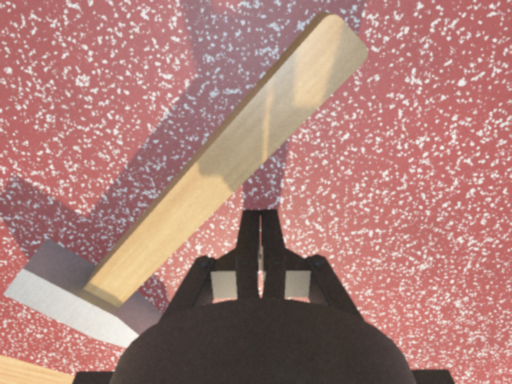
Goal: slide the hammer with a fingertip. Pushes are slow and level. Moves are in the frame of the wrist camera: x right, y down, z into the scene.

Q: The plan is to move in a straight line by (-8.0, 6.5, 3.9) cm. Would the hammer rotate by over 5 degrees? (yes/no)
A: yes

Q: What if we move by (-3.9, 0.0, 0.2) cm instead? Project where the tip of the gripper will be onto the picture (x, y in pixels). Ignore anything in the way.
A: (179, 220)
